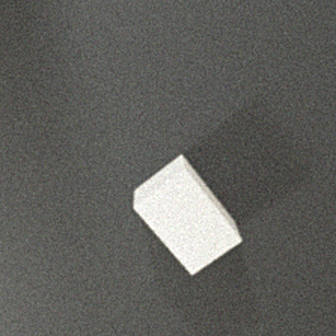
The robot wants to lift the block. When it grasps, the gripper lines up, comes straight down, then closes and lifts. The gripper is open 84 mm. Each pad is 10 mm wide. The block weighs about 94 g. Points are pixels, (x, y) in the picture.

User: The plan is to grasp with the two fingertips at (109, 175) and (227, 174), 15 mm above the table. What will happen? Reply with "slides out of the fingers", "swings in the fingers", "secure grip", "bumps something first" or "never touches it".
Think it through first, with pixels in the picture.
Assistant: Way in: clear.
The fingers overlap it by 20 mm from their tips.
They meet a corner or a slope.
That's too steep for friction to hold.
Answer: slides out of the fingers
